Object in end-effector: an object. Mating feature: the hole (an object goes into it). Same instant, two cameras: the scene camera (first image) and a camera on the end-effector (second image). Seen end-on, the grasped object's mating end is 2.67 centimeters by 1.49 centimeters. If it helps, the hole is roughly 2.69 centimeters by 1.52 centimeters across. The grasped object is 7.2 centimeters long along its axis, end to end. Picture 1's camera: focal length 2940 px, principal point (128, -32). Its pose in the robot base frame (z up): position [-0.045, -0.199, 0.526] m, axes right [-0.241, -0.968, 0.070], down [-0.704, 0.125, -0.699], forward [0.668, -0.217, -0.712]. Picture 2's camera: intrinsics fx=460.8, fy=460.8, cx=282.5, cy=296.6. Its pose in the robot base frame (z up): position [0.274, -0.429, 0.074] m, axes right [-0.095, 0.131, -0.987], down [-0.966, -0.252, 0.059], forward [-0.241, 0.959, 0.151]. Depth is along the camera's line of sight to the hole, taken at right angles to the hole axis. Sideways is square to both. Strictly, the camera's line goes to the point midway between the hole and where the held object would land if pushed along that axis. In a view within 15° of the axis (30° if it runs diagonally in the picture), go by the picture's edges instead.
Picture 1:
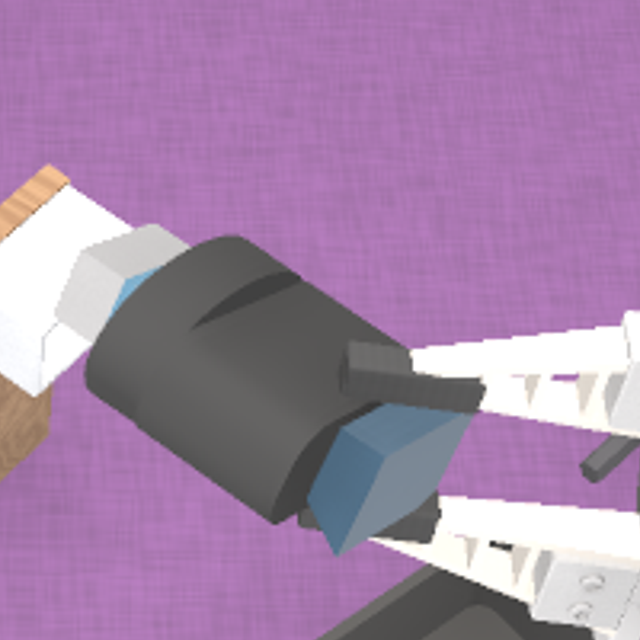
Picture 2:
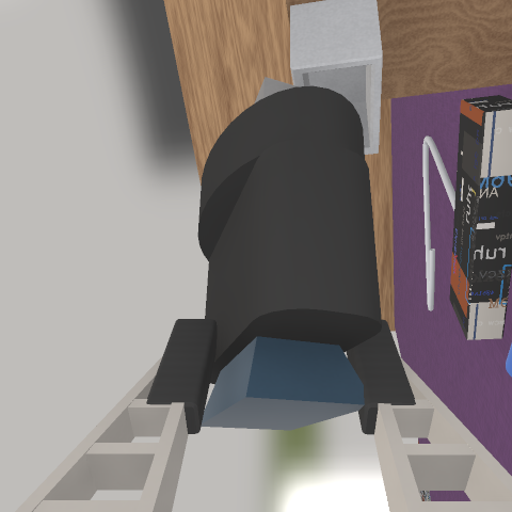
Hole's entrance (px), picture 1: (91, 318)
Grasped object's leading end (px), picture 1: (102, 267)
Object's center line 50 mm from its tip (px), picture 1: (312, 412)
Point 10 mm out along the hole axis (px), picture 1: (131, 346)
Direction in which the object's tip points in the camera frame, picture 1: [-0.77, -0.49, 0.41]
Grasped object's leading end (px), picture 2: (276, 124)
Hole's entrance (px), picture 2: (339, 116)
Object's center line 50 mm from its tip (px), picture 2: (274, 311)
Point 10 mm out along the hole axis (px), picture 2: (341, 148)
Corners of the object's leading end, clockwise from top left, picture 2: (265, 76), (323, 94), (285, 161), (235, 149)
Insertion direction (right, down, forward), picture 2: [0.00, -0.93, 0.38]
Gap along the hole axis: 0.7 mm
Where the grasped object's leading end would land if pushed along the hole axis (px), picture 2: (276, 121)
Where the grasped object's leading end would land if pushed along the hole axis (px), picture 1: (99, 265)

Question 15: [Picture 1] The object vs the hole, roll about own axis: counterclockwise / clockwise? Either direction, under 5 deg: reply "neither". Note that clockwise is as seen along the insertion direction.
Clockwise

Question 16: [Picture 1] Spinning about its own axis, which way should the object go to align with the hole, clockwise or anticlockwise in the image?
It should go anticlockwise.

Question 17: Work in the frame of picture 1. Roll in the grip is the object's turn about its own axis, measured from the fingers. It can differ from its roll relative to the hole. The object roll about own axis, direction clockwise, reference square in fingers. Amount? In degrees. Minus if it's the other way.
20

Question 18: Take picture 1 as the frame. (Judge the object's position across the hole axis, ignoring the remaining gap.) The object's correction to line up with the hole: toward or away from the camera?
Away

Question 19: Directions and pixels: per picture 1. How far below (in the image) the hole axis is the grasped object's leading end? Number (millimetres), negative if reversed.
-9.1

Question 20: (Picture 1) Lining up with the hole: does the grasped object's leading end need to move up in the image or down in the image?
Down
